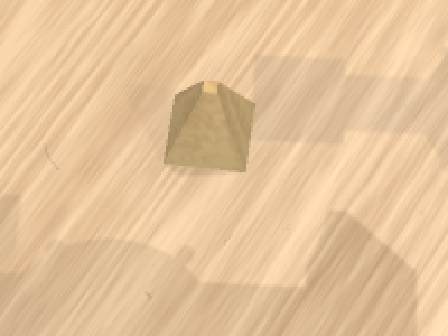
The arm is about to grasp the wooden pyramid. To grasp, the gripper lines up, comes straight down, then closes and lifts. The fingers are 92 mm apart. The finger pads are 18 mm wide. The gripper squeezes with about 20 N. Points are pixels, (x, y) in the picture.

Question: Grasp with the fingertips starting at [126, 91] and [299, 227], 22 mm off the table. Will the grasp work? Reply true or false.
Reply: false
